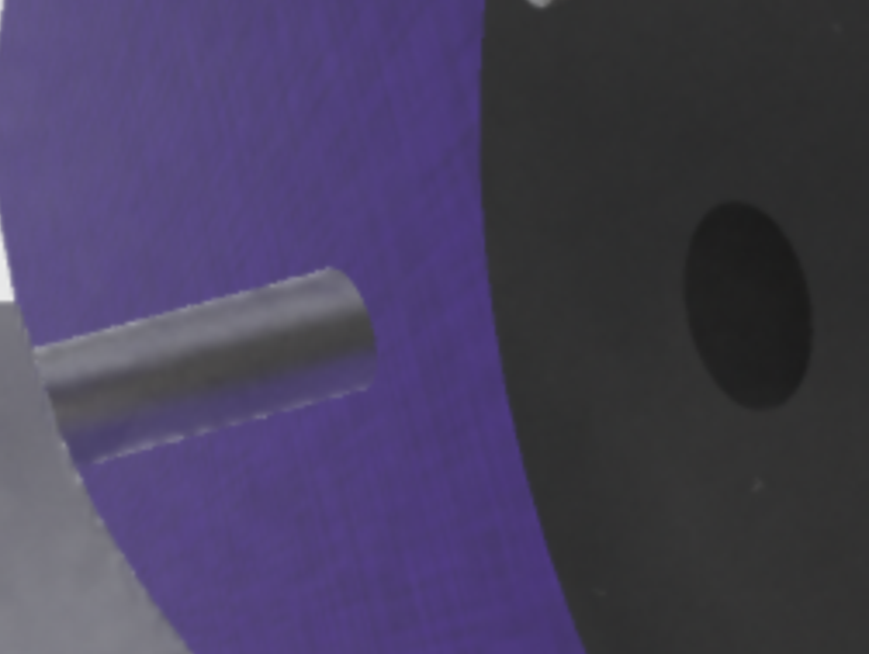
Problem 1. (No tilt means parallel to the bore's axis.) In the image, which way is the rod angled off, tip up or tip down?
Tip up
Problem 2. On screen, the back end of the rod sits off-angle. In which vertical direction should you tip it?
Up
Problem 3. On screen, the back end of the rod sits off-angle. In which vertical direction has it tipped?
Down
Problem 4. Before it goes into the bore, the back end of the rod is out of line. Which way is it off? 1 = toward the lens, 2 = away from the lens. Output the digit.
1
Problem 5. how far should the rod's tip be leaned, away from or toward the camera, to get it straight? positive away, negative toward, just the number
-4°
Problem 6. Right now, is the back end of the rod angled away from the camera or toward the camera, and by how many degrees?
Toward the camera, 4 degrees
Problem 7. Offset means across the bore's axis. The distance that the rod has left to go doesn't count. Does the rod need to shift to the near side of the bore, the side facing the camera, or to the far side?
near
